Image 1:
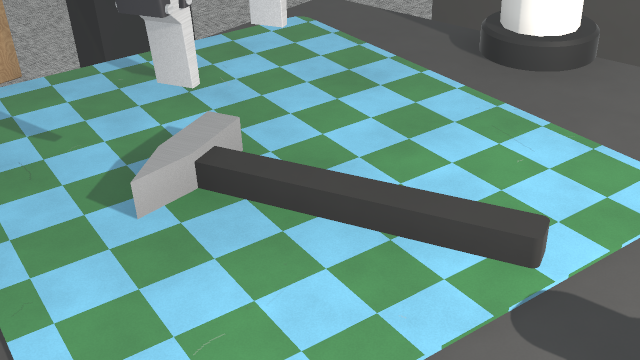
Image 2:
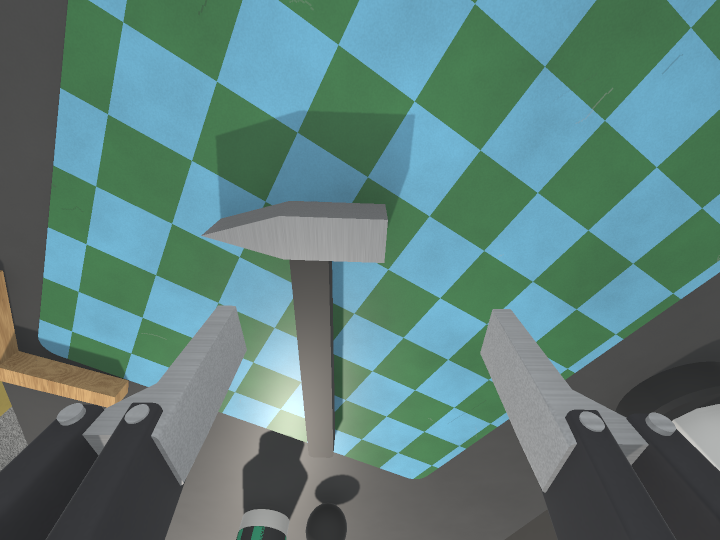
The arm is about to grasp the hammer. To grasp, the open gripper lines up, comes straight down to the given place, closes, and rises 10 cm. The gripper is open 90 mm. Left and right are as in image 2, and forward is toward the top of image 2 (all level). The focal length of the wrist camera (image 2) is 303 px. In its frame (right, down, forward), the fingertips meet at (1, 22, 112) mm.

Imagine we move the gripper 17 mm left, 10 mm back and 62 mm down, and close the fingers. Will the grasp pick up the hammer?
Yes

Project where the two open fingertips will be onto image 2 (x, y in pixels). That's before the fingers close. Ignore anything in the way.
(254, 268) and (414, 269)
